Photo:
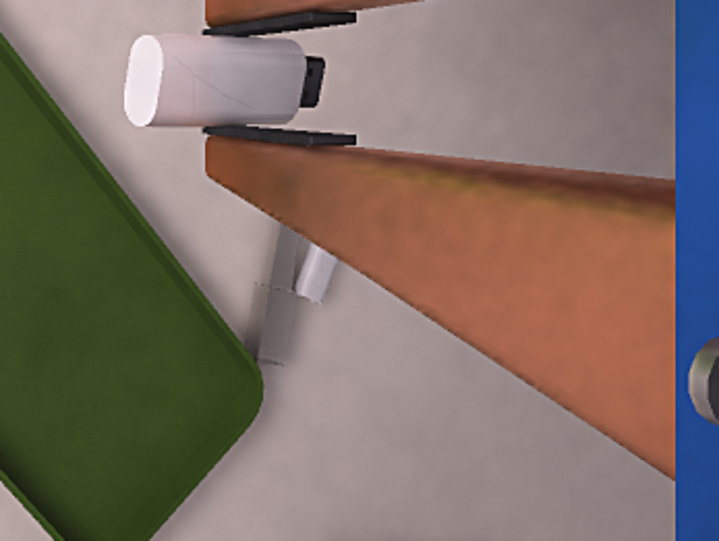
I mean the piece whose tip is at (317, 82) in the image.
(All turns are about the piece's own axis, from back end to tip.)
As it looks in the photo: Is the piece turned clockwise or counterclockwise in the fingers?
Clockwise

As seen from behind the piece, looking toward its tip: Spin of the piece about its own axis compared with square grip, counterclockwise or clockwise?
Clockwise

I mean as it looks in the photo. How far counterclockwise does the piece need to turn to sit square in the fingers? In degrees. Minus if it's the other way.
14
